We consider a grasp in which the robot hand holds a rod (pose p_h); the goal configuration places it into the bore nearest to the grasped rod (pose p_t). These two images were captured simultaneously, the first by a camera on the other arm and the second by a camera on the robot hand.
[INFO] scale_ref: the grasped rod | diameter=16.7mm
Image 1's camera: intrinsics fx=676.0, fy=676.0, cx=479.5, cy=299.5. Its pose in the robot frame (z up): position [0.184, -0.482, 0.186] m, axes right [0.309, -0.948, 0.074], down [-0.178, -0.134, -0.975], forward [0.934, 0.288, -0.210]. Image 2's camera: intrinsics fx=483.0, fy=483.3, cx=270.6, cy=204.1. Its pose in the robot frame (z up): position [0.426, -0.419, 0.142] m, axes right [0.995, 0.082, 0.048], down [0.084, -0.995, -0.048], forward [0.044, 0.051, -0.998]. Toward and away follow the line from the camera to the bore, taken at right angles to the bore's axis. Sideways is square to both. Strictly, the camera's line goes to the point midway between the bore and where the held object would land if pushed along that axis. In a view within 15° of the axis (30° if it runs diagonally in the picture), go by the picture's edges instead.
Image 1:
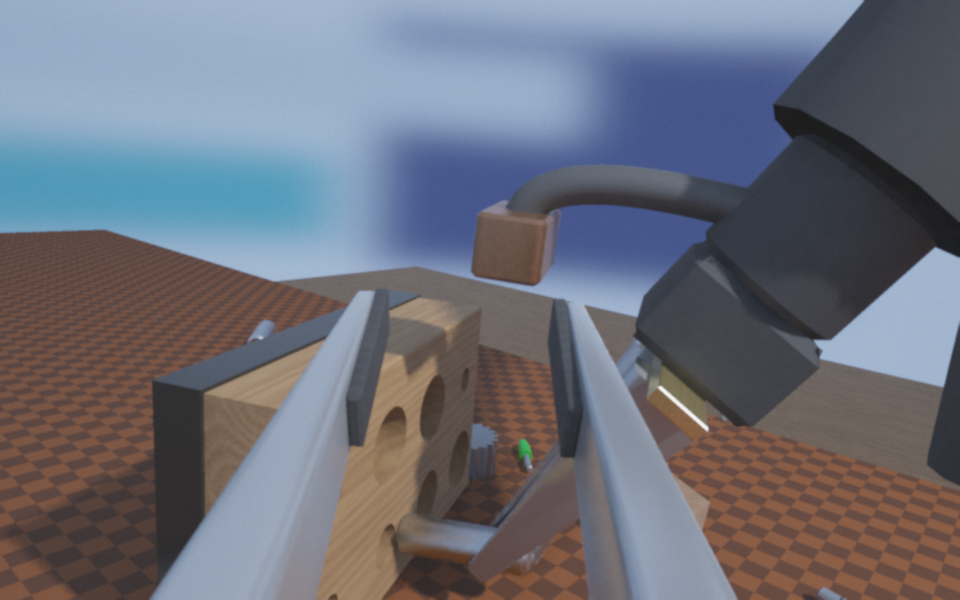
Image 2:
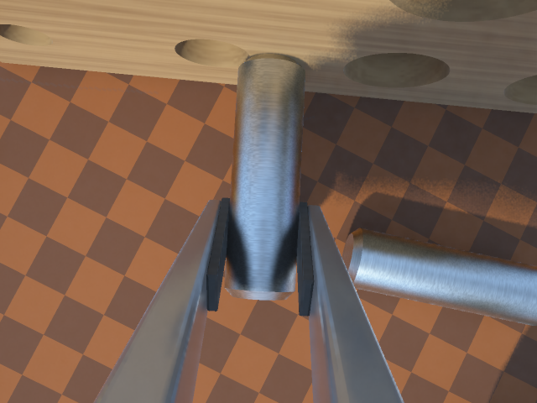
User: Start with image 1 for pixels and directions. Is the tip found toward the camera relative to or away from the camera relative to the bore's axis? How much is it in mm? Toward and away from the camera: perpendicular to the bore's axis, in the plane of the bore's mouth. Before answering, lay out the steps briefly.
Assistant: Image 1: tip at [401, 532], bore at [385, 546]
Image 2: tip at [272, 64], bore at [212, 54]
Let g be the gap along the axis, d the offset away from image 1's camera, and s the offset downward in image 1
s ≈ -6.9 mm
In image 1 it looks 5.0 mm out along the axis: 0.94 g + 0.35 d = 5.0
In image 2 it looks 14.7 mm across the axis (right is positive): 0.88 d - 0.47 s = 14.7
Solving: g = 0.5 mm, d = 13.0 mm
So: 13.0 mm away
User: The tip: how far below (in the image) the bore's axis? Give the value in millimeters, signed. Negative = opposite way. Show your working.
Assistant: Tip at [401, 532], bore at [385, 546]
Gap along the axis ≈ 0.6 mm
Pushed straight in, it lands at [400, 531]
Its miss has a component of 17.5 px up in the image
Scale that way ≈ 2.53 px/mm
Offset = 17.5 / 2.53 = 6.9 mm
So: -6.9
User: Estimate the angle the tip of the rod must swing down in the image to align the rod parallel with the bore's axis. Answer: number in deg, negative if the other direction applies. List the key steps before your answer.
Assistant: Tip at [401, 532]
50 mm back along its center line: [513, 552]
If it were straight, that would be at [512, 560]
The difference has a component of 8.5 px up in the image
At about 2.58 px/mm, that's 8.5 / 2.58 = 3.3 mm
Its back end leans asin(3.3 / 50) = 4° that way, so its tip points down in the image
So: -4
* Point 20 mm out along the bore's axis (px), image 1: [430, 558]
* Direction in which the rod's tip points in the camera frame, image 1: [-0.96, -0.07, 0.28]
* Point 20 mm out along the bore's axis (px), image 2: [205, 135]
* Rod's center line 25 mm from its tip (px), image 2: [266, 164]
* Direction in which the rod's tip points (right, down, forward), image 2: [0.05, -0.99, 0.11]
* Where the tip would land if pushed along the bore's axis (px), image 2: [272, 62]
